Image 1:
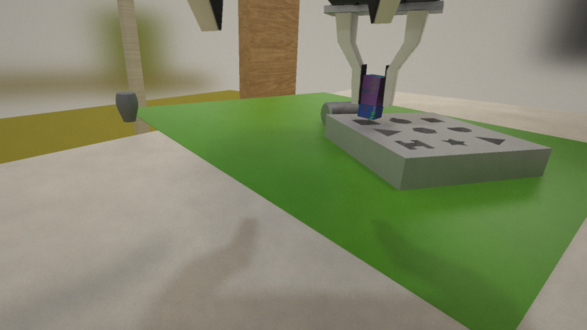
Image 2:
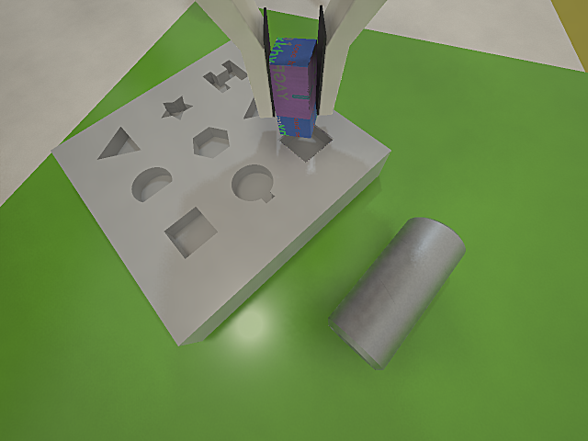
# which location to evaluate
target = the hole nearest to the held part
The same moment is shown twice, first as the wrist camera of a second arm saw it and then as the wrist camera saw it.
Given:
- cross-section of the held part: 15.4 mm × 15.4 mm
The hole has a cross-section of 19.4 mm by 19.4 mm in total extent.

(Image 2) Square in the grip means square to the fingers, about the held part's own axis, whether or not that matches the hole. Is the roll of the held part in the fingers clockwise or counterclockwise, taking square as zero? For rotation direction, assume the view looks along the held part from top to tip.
clockwise

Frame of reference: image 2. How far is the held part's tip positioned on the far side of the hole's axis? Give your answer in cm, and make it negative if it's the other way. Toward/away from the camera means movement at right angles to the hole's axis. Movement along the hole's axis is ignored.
0.42

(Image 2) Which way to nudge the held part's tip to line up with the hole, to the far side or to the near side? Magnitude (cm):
0.42 cm to the near side

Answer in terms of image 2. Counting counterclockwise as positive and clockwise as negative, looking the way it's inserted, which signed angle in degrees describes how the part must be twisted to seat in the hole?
-32°

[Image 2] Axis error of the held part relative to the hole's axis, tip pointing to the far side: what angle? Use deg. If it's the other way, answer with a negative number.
-1

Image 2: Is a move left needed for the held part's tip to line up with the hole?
no
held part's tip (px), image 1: (369, 116)
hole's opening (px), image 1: (366, 122)
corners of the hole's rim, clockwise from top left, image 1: (351, 119), (370, 119), (381, 124), (361, 124)
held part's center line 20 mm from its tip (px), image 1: (373, 94)
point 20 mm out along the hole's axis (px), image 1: (368, 99)
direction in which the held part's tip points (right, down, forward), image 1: [-0.08, 0.92, 0.39]
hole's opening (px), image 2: (305, 139)
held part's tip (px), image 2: (299, 124)
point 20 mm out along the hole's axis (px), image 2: (305, 107)
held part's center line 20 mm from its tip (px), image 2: (295, 88)
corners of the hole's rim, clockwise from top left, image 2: (279, 139), (306, 118), (332, 138), (305, 161)
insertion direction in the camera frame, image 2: [0.05, 0.38, 0.92]
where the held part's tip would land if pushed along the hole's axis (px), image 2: (299, 133)
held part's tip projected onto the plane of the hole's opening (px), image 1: (368, 123)
